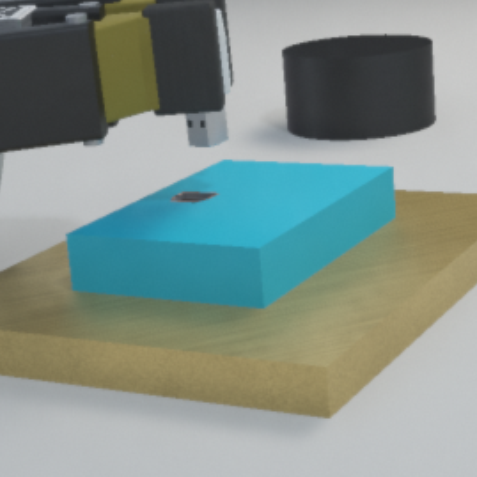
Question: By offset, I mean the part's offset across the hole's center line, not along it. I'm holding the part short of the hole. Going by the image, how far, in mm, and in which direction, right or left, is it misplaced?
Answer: 4.6 mm, right
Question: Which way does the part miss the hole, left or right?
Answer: right
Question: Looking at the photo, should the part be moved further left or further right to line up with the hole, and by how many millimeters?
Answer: Further left, 4.6 mm
